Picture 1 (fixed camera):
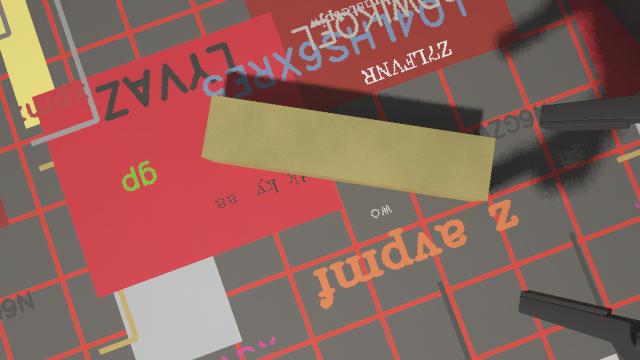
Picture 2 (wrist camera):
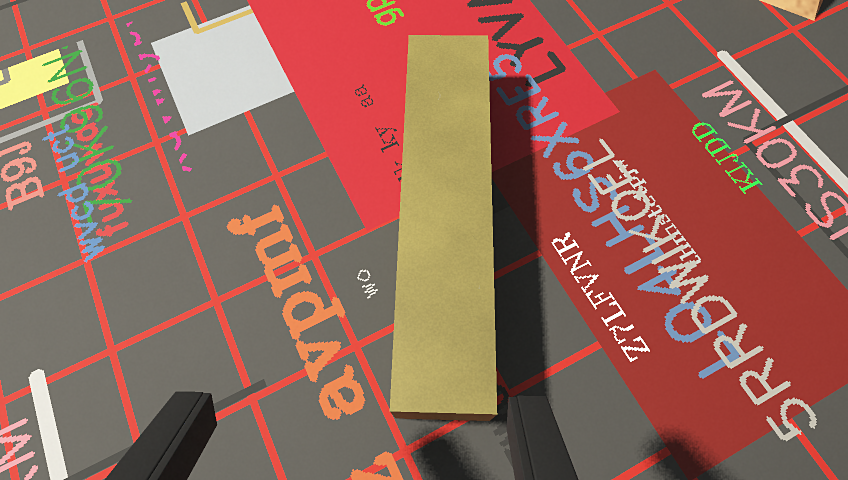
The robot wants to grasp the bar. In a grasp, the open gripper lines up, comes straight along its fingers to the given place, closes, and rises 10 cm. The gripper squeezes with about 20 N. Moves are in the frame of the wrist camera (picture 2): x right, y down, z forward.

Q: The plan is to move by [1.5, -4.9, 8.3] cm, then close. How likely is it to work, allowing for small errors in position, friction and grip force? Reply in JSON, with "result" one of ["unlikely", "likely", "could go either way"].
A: {"result": "likely"}

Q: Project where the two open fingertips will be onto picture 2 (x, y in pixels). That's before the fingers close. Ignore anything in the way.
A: [334, 218] and [512, 219]

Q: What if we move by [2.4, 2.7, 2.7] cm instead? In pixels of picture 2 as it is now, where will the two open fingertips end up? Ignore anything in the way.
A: [334, 473] and [577, 477]

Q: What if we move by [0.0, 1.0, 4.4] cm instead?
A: [268, 395] and [485, 397]

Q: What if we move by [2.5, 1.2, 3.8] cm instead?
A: [341, 409] and [567, 412]
